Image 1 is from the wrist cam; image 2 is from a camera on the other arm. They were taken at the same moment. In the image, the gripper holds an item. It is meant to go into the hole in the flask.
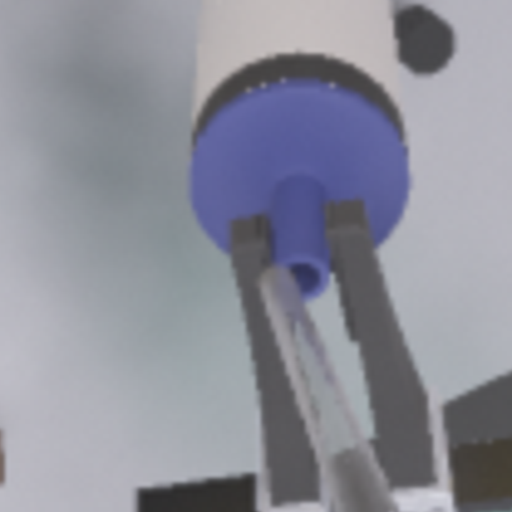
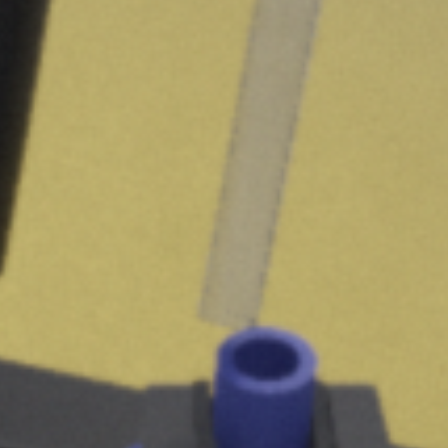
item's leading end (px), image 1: (276, 282)
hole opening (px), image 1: (301, 278)
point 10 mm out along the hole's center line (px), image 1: (301, 307)
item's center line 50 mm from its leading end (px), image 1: (300, 342)
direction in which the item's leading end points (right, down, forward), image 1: [-0.08, -0.39, 0.92]
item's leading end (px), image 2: (227, 319)
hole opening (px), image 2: (266, 358)
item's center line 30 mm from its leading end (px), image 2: (274, 71)
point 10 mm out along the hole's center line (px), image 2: (271, 294)
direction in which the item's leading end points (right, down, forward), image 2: [-0.16, 0.94, 0.30]
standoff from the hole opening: 3.9 mm
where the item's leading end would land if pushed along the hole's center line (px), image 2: (226, 343)
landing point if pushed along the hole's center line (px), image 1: (276, 271)

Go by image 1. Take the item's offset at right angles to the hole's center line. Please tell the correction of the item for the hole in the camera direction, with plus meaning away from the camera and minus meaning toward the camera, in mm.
+2.0 mm

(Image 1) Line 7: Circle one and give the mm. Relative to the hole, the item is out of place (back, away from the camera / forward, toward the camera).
Forward, toward the camera, 2.0 mm

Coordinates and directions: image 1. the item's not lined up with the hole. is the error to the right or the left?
to the left

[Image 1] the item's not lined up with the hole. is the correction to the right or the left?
to the right

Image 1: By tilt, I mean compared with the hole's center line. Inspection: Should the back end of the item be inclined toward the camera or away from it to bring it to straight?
The back end should be inclined 25.1° away from the camera.

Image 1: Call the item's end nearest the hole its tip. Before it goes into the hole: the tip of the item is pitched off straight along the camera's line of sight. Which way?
Away from the lens
